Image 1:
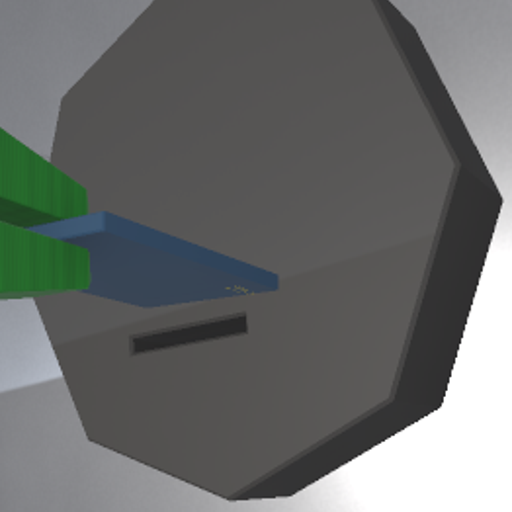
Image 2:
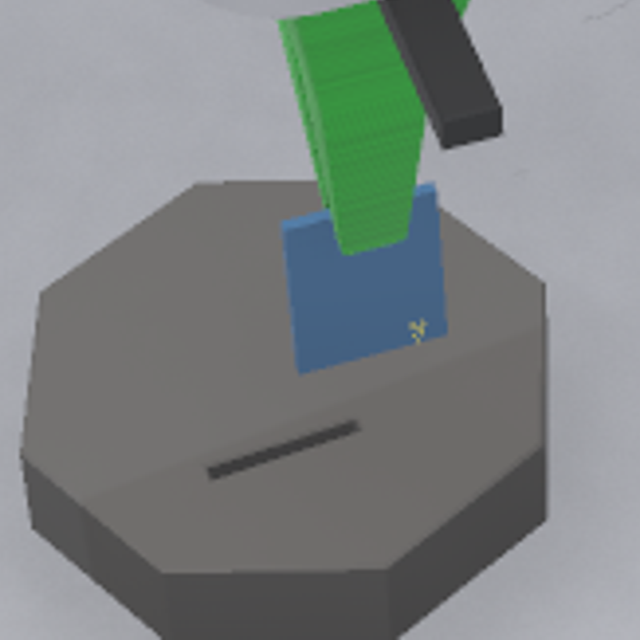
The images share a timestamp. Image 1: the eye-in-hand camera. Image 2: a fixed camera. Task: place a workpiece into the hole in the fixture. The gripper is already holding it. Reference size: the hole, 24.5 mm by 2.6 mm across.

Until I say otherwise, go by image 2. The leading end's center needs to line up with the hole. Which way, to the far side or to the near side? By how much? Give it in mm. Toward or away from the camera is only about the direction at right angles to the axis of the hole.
6 mm to the near side
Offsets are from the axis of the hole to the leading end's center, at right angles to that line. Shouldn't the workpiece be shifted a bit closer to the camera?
Yes
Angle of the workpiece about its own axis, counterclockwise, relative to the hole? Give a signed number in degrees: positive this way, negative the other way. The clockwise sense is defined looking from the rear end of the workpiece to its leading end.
-4
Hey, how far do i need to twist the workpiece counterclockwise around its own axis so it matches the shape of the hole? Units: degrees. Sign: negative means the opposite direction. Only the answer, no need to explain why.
4
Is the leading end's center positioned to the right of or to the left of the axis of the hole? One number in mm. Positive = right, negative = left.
15
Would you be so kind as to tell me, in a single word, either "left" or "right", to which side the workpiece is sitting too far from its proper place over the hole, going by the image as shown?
right
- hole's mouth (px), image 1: (185, 334)
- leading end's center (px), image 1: (210, 292)
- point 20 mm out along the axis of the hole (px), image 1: (94, 317)
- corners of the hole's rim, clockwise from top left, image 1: (130, 338), (244, 315), (245, 331), (131, 352)
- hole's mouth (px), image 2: (283, 447)
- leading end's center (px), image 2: (371, 351)
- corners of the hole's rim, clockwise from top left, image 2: (206, 466), (355, 417), (360, 429), (211, 478)
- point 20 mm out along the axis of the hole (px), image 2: (275, 361)
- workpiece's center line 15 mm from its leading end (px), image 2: (365, 283)
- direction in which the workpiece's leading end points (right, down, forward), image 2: [0.03, 0.78, 0.63]
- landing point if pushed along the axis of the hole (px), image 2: (376, 407)
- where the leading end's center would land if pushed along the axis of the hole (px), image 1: (263, 306)
